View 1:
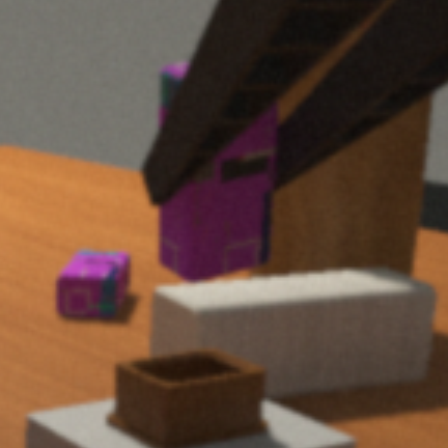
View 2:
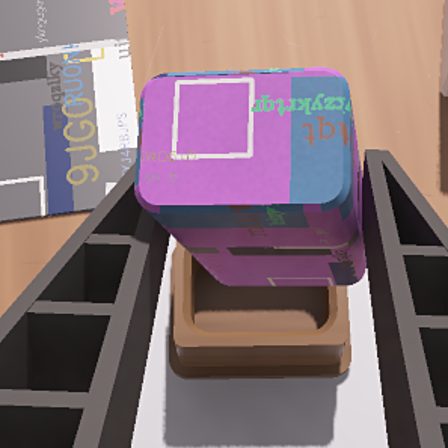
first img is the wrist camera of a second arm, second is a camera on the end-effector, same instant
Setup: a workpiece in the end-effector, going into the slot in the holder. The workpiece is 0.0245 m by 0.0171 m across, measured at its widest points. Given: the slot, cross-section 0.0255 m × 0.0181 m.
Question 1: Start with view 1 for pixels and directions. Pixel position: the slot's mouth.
(190, 366)
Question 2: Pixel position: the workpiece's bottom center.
(213, 262)
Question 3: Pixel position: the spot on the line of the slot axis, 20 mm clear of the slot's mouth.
(194, 289)
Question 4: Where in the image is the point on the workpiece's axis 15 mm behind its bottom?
(215, 205)
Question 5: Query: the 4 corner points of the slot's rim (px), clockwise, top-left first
(128, 364), (209, 351), (252, 368), (169, 382)
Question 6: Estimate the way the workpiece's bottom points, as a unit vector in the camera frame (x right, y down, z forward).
[0.06, 0.83, 0.56]
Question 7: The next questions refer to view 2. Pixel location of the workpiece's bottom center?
(289, 233)
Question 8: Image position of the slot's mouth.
(259, 281)
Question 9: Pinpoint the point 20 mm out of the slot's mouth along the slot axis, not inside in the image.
(260, 242)
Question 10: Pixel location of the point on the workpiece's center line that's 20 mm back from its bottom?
(273, 201)
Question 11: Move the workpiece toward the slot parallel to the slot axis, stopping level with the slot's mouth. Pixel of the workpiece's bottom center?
(284, 287)
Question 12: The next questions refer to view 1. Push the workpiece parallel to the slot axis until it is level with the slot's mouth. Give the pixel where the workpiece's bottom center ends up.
(207, 364)
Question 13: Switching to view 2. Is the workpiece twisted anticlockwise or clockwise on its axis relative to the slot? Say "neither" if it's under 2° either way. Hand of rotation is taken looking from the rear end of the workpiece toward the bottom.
clockwise
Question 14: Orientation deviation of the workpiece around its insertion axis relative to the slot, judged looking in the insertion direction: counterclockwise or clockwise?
clockwise
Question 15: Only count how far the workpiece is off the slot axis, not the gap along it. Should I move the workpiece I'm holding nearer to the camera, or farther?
I should move it farther.
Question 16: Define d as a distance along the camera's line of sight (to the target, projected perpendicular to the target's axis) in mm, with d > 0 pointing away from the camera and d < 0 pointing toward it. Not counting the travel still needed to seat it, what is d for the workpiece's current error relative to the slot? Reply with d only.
-0.7
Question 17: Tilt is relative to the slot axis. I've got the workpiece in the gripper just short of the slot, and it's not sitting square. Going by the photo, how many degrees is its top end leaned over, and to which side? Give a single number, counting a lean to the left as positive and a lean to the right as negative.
8°
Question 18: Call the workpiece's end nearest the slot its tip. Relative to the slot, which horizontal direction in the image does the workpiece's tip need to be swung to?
Left
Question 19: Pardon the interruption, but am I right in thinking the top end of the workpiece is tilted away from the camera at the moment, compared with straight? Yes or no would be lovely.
No
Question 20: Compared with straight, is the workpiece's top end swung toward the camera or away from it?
The top end is swung toward the camera.
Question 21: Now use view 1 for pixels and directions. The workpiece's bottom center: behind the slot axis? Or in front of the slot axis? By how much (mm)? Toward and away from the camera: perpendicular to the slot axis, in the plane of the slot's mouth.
1.9 mm behind
